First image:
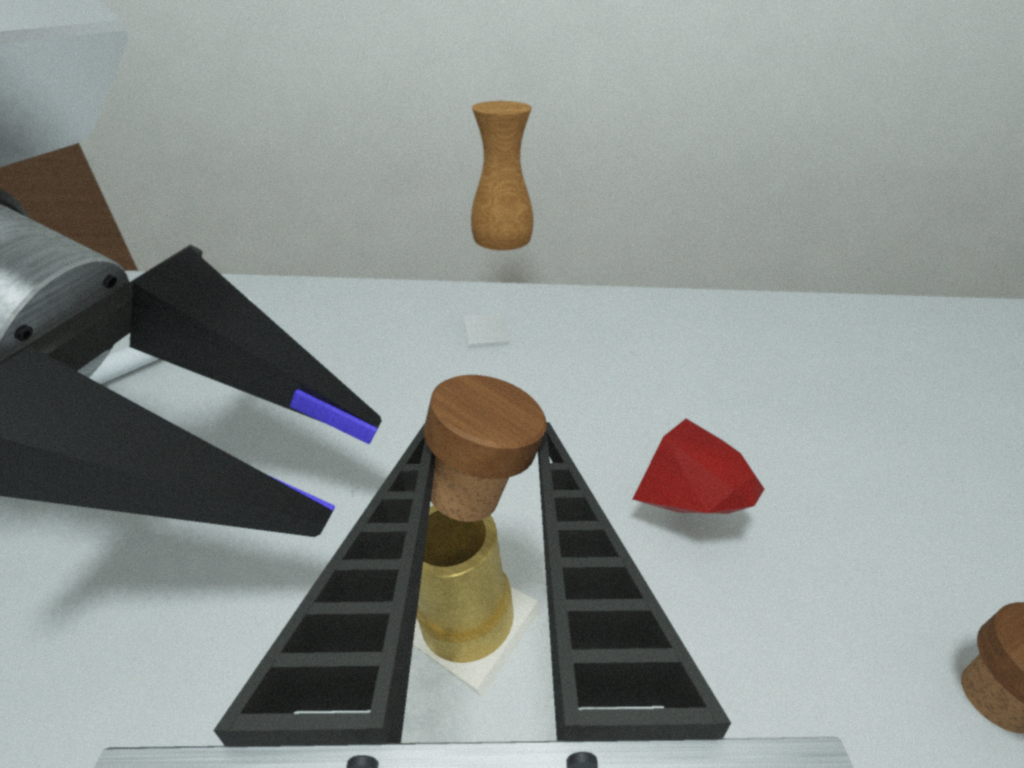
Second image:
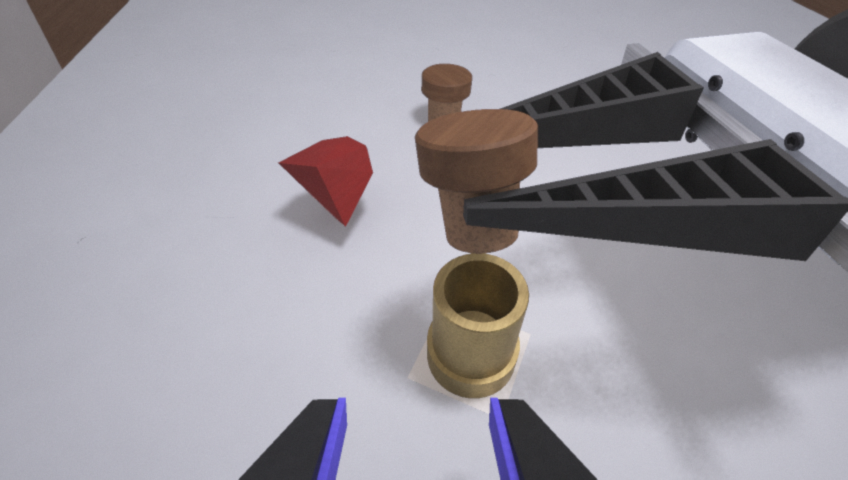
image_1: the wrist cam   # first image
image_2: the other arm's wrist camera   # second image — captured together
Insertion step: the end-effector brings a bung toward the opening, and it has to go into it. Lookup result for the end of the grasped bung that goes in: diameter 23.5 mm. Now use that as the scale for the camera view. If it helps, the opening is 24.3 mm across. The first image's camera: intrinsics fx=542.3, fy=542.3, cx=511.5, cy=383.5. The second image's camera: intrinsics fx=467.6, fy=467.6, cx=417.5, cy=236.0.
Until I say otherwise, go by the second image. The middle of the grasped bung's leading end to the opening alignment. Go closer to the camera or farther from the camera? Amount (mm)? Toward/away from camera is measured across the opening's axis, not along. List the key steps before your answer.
The second image: leading end at (482,234), opening at (480,289)
The first image: leading end at (463,494), opening at (449,535)
Let g be the gap along the axis, d the offset away from the second image's camera, and s the offset to the right in the second image
s ≈ -2.1 mm
In the second image it looks 16.8 mm out along the axis: 0.57 g + 0.82 d + 0.01 s = 16.8
In the first image it looks 10.8 mm out along the axis: 0.65 g - 0.45 d - 0.61 s = 10.8
Solving: g = 19.5 mm, d = 7.0 mm
Answer: Closer, 7.0 mm
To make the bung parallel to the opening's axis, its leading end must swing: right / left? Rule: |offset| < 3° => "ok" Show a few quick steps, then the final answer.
Leading end at (482,234)
30 mm back along its center line: (475,140)
If it were straight, that would be at (492,157)
The difference has a component of 19.9 px left
At about 3.79 px/mm, that's 19.9 / 3.79 = 5.3 mm
Its back end leans asin(5.3 / 30) = 10° that way, so its leading end points right
Answer: Left
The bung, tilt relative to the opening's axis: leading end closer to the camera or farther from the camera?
Closer
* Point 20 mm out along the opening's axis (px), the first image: (439,493)
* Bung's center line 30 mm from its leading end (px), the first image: (487,417)
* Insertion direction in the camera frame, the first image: [0.08, 0.81, 0.58]
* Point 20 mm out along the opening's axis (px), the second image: (486,251)
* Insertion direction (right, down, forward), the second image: [0.02, 0.65, 0.76]
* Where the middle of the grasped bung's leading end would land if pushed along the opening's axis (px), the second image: (477,272)
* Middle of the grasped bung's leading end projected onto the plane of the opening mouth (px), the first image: (471,535)
